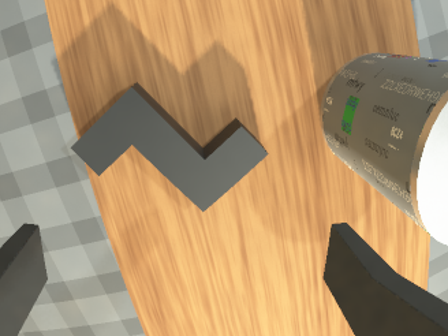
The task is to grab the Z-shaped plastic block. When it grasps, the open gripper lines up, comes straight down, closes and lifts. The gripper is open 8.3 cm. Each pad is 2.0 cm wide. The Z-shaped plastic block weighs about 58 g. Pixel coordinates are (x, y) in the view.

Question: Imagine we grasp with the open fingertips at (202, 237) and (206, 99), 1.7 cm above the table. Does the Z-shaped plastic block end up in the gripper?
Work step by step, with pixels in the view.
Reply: Way in: clear.
The fingers overlap it by 0.5 cm from their tips.
Width at the pads: 4.1 cm
Once gripped, the pads press on it about 20° from head-on.
Weight: about 58 g
Center of mass: (169, 146), 2.5 cm horizontally from the middle of where it's gripped
The pads can hold that.
Answer: Yes
